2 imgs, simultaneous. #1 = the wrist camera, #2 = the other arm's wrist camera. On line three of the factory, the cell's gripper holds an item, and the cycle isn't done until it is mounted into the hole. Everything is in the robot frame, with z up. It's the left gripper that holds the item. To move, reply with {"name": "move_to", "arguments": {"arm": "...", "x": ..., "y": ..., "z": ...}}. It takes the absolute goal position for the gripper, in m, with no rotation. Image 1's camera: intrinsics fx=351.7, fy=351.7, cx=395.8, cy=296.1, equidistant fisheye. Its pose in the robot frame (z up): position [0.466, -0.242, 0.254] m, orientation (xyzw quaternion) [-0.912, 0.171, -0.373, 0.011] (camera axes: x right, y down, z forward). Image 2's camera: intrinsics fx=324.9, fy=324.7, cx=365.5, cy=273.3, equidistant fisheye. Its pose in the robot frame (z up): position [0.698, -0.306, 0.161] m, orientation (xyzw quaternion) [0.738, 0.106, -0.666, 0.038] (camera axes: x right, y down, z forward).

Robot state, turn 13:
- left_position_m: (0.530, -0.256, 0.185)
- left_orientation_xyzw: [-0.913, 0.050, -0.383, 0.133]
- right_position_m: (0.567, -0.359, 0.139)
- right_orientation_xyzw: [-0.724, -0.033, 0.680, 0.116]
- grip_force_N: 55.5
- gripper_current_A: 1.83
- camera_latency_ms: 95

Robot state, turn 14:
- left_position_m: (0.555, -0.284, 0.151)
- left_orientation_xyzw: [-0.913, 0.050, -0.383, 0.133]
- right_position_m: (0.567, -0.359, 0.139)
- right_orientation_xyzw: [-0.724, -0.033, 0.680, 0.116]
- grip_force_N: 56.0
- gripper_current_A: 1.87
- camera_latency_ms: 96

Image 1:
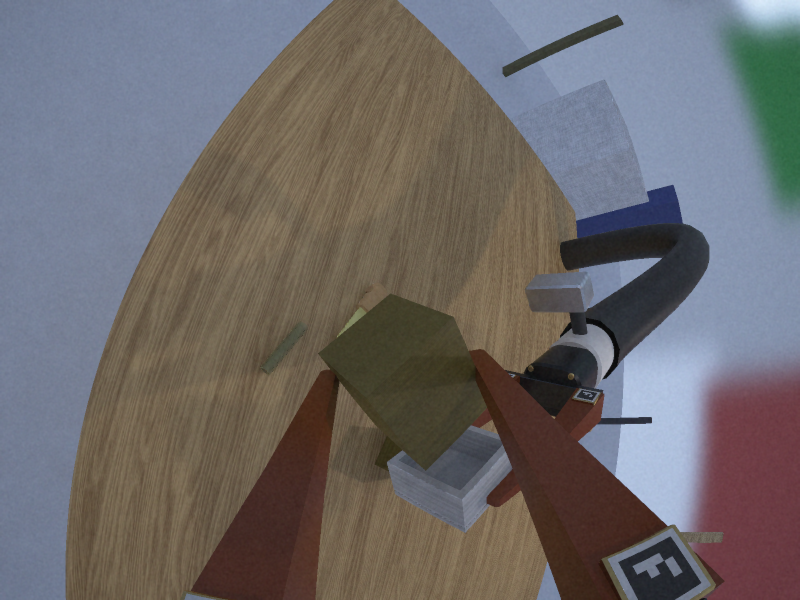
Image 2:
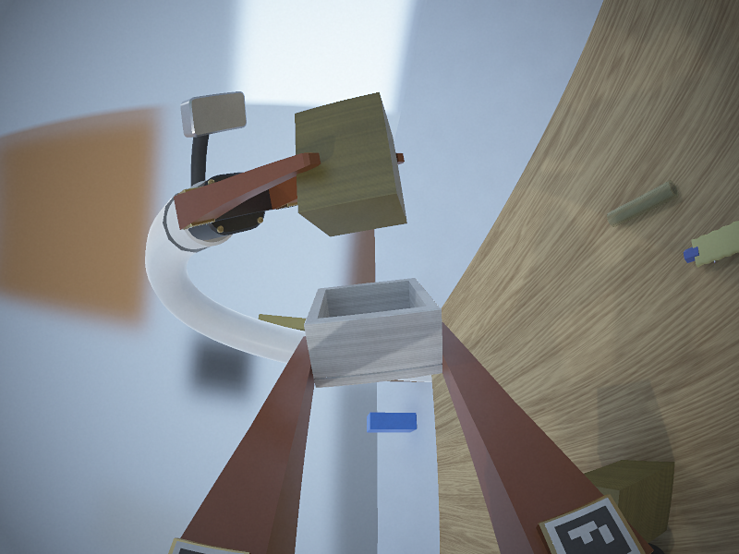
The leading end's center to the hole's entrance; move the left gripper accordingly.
{"name": "move_to", "arguments": {"arm": "left", "x": 0.567, "y": -0.315, "z": 0.144}}
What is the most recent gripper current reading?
1.87 A
